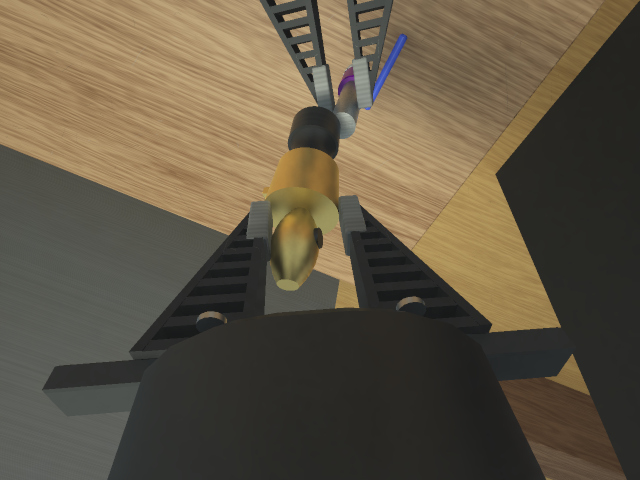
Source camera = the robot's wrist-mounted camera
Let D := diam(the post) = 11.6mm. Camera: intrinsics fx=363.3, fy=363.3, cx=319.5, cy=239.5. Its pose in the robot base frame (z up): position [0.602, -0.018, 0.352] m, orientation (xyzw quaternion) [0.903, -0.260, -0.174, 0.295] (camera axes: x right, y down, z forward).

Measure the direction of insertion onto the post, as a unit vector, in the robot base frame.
[-0.01, -0.02, -1.00]

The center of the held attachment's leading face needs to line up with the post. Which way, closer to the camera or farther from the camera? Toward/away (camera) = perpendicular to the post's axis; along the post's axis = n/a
closer

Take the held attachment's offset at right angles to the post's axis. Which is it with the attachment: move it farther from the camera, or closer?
Move it closer to the camera, 3.8 mm.

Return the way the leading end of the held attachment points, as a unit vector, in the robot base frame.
[0.11, 0.23, -0.97]

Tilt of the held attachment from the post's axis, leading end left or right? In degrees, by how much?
8° left

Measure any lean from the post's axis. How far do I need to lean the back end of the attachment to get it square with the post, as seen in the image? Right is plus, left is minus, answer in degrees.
-8°

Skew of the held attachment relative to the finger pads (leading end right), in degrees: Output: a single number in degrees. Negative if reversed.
10

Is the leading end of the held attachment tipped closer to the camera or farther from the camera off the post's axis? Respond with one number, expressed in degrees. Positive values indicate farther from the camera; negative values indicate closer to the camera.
-14
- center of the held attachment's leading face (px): (316, 127)
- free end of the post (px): (342, 125)
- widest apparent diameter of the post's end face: 27 px
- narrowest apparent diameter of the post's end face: 26 px
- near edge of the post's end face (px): (347, 113)
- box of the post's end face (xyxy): [328, 112, 355, 139]
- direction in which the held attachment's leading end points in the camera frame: [0.11, -0.80, 0.59]
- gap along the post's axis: 0.0029 m
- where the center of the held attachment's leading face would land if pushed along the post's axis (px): (317, 124)
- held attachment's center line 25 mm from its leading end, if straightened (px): (304, 152)
